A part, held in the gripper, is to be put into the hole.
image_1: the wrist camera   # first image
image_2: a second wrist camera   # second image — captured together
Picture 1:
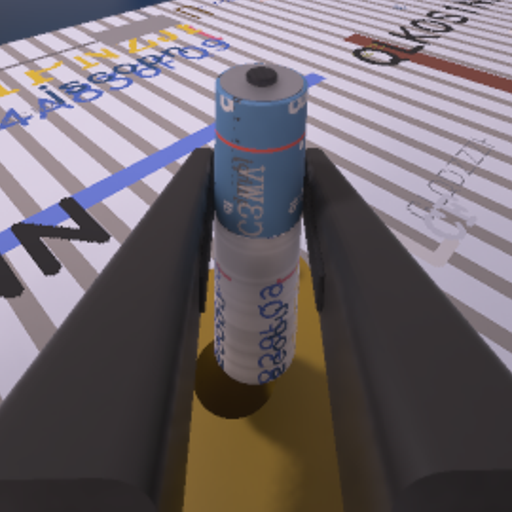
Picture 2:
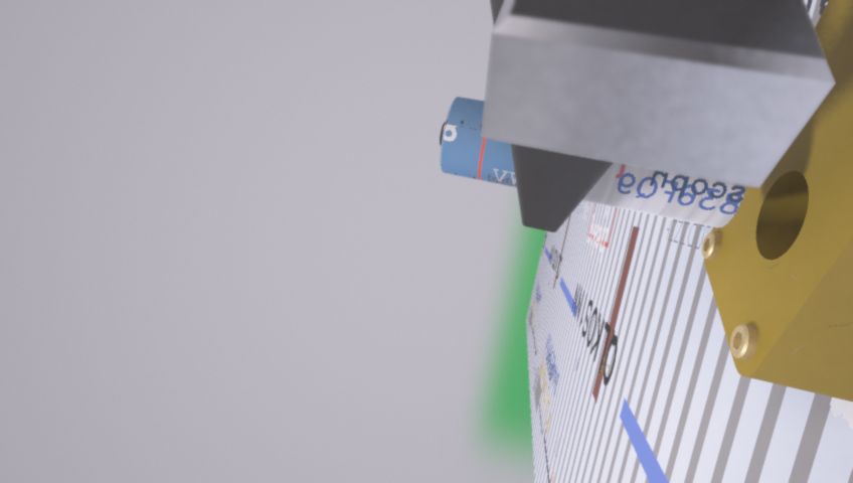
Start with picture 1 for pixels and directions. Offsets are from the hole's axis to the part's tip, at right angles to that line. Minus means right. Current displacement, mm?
-3.6 mm

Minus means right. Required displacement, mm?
3.6 mm

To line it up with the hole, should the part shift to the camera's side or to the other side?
the other side

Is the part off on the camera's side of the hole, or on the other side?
the camera's side
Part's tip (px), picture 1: (254, 343)
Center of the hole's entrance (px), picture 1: (234, 372)
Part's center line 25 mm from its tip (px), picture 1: (258, 220)
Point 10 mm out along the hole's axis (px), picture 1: (234, 327)
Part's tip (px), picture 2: (731, 187)
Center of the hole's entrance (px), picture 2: (780, 215)
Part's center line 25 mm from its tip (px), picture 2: (583, 159)
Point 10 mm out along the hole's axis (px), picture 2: (716, 203)
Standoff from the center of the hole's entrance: 7.7 mm
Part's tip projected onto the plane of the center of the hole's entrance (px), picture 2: (780, 196)
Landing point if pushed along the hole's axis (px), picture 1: (254, 378)

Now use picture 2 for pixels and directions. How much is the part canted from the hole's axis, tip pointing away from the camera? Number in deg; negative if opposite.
-1
